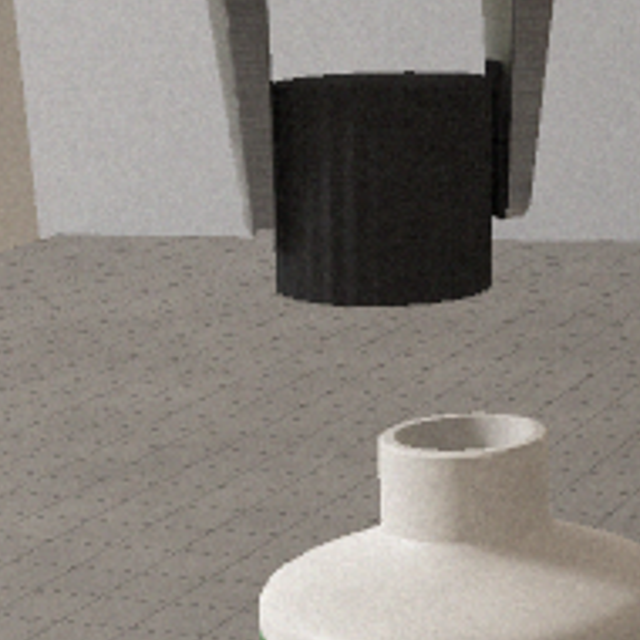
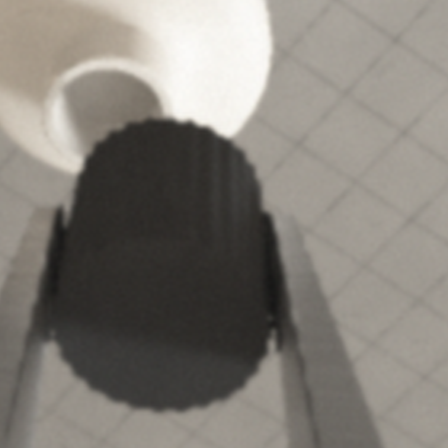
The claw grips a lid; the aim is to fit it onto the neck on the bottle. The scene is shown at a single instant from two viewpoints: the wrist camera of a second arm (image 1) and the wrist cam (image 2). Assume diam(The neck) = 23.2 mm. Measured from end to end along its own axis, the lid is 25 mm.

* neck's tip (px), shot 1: [463, 433]
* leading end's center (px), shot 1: [383, 287]
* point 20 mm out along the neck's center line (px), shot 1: [459, 282]
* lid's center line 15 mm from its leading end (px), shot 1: [382, 167]
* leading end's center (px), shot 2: [168, 196]
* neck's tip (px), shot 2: [108, 117]
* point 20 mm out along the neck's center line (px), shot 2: [100, 194]
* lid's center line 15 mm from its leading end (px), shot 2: [163, 268]
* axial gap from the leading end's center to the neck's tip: 2.03 cm
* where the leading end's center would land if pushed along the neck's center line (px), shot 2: [168, 118]
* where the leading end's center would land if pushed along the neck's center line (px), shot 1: [389, 440]
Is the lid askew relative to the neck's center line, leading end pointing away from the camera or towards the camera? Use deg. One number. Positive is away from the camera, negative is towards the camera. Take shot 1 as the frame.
0
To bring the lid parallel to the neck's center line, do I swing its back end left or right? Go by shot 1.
left
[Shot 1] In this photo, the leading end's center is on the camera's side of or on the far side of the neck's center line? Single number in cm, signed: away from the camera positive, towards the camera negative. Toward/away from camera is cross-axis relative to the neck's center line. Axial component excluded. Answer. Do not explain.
-0.23
